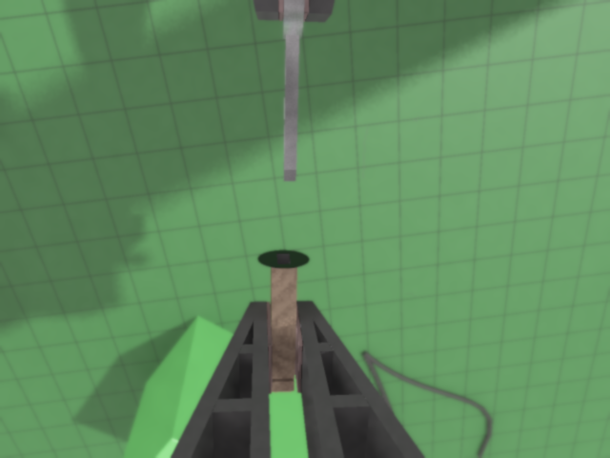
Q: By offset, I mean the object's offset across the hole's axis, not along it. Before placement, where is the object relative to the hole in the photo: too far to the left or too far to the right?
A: It's too far to the right.

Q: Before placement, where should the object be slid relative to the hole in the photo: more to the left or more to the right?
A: It should be slid more to the left.

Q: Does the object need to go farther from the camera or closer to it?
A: Farther from the camera, by 3 mm.

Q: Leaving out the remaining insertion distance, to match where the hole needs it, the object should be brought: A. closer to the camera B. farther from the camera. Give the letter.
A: B

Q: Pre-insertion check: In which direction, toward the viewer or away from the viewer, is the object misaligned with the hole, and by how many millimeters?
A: Toward the viewer, 3 mm
